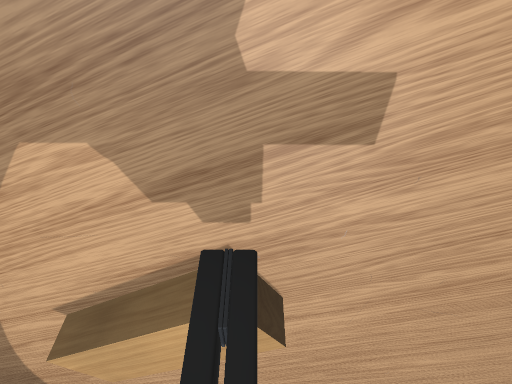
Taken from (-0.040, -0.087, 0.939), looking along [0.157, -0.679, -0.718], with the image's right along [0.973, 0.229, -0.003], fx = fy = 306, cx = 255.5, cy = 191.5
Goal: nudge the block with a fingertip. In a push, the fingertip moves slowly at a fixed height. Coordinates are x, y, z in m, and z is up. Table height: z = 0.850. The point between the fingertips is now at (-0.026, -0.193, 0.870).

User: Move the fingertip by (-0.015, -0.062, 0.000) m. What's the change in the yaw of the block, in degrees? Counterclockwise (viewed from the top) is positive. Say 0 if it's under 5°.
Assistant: -16

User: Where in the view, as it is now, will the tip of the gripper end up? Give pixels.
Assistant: (181, 319)

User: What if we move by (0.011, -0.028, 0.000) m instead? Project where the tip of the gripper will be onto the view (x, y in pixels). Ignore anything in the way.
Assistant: (242, 296)
